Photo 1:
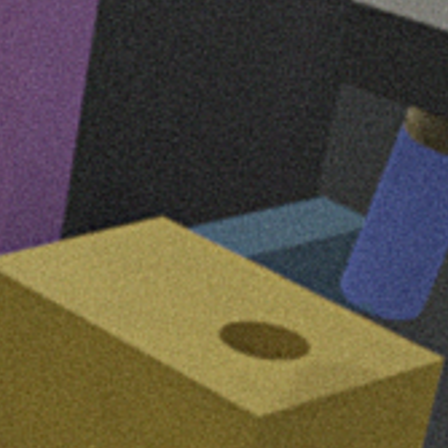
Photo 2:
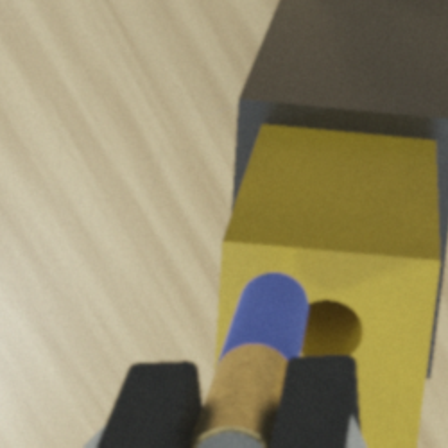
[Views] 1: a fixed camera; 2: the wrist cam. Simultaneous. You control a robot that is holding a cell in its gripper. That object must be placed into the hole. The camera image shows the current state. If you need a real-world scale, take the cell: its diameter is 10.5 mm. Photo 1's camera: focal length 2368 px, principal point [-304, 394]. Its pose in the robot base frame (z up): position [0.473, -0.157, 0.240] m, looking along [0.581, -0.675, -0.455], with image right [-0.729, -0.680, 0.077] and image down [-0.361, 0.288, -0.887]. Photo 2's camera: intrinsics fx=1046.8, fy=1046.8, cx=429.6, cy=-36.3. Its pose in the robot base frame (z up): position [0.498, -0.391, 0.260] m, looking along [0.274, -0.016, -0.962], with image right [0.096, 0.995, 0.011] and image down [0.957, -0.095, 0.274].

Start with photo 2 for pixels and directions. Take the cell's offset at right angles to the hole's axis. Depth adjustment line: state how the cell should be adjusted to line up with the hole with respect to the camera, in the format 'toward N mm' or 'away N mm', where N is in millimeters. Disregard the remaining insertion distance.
away 9.4 mm
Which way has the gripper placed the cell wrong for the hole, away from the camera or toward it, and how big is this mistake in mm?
Toward the camera, 9.4 mm.
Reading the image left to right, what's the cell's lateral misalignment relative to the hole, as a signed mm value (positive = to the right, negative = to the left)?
-8.9 mm
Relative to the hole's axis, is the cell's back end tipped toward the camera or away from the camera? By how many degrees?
Toward, 10°
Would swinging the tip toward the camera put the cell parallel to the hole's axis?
Yes
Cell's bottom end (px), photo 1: [380, 298]
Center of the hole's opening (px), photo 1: [264, 340]
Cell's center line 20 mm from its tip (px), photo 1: [435, 163]
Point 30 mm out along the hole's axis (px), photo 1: [309, 123]
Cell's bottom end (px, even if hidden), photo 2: [274, 304]
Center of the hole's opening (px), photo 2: [326, 331]
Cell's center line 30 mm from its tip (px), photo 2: [247, 407]
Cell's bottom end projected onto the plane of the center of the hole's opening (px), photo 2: [281, 272]
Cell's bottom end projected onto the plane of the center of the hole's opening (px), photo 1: [366, 359]
